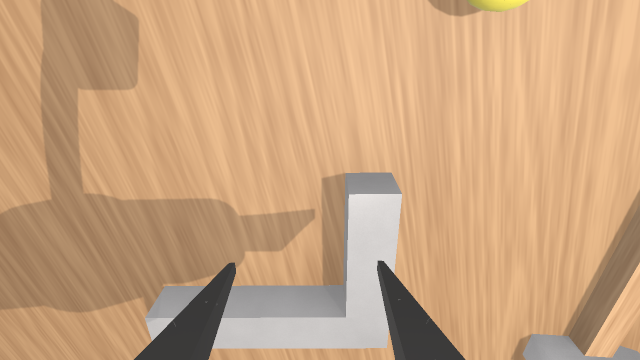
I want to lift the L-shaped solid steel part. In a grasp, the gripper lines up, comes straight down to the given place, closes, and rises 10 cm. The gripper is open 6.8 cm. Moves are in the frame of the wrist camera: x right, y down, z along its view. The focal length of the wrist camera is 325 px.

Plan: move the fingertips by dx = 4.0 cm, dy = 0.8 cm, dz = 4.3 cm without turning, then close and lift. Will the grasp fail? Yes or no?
Yes

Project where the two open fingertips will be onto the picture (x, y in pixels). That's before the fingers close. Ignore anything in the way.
[319, 260] and [431, 259]

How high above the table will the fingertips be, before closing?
2.9 cm

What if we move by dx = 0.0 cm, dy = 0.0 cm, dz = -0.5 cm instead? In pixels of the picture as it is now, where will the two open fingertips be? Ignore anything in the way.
[232, 269] and [379, 267]

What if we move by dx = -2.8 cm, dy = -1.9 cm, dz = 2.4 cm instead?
[196, 221] and [318, 219]

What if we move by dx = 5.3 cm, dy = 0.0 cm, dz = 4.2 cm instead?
[340, 248] and [452, 246]
